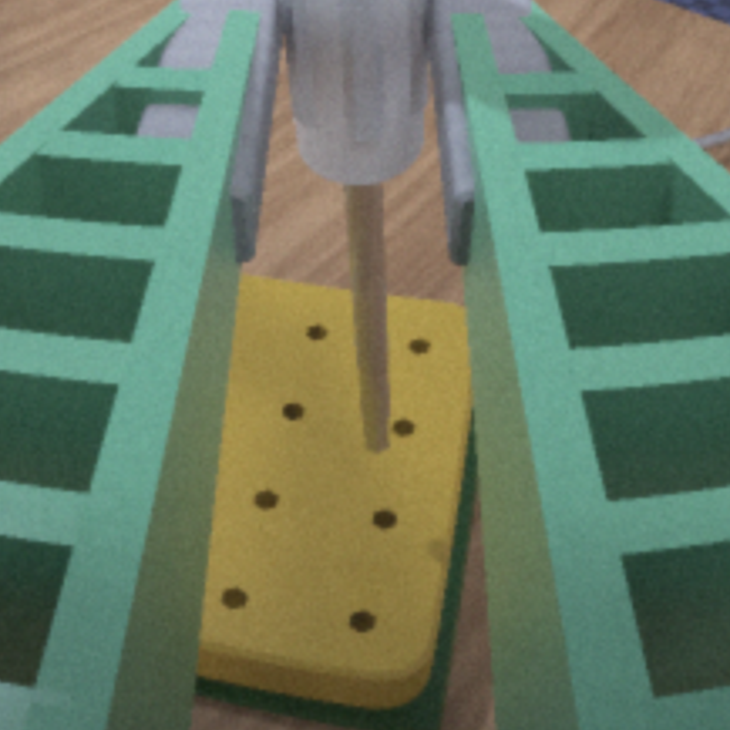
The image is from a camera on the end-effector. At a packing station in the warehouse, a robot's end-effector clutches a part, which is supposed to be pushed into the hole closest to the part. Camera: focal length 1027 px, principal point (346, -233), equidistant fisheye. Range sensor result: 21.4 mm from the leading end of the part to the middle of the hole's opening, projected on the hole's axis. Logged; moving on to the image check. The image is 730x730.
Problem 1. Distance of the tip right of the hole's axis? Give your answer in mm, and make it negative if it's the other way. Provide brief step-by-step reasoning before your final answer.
Tip at (377, 443), hole at (384, 519)
Gap along the axis ≈ 21.4 mm
Pushed straight in, it lands at (373, 513)
Its miss has a component of 11.5 px left
Scale that way ≈ 6.26 px/mm
Offset = 11.5 / 6.26 = 1.8 mm
=> -1.8
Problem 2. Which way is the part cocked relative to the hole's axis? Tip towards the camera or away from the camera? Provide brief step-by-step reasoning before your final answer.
Tip at (377, 443)
50 mm back along its center line: (366, 249)
If it were straight, that would be at (388, 204)
The difference has a component of 42.0 px towards the camera
At about 5.77 px/mm, that's 42.0 / 5.77 = 7.3 mm
Its rear end leans asin(7.3 / 50) = 8° that way, so its tip points away from the camera
=> away
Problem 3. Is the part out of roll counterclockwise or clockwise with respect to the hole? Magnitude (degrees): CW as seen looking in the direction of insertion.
Unclear from this view: probably between 5° clockwise and 34° counterclockwise. I'd look again from closer, or from another side.
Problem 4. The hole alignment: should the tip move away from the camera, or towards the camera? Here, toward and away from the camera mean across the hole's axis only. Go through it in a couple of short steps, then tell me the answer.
Tip at (377, 443), hole at (384, 519)
Gap along the axis ≈ 21.4 mm
Pushed straight in, it lands at (373, 513)
Its miss has a component of 5.5 px away from the camera
Scale that way ≈ 4.92 px/mm
Offset = 5.5 / 4.92 = 1.1 mm
=> towards
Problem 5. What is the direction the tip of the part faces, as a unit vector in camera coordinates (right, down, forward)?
[0.05, 0.90, 0.43]
